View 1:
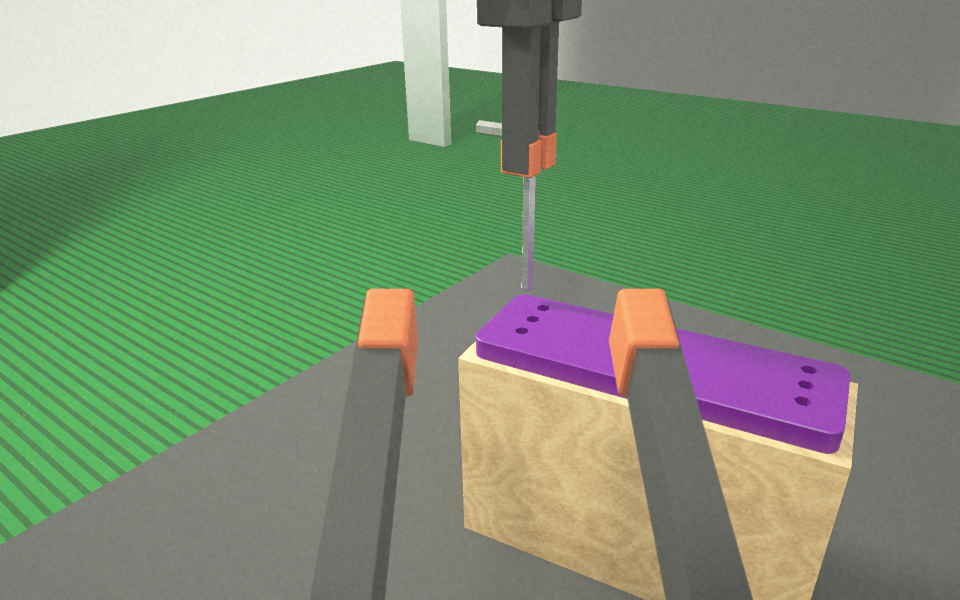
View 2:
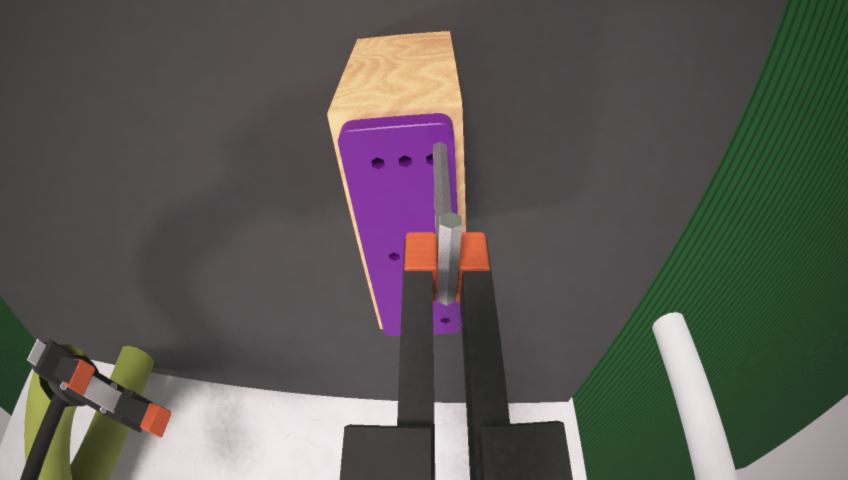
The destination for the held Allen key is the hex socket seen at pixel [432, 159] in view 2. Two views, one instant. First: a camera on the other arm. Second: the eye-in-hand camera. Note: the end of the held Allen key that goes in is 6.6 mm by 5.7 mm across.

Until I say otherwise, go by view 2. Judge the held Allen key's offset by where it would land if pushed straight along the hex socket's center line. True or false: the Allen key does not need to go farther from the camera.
False
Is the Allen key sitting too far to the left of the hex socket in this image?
No
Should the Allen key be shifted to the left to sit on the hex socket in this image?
Yes
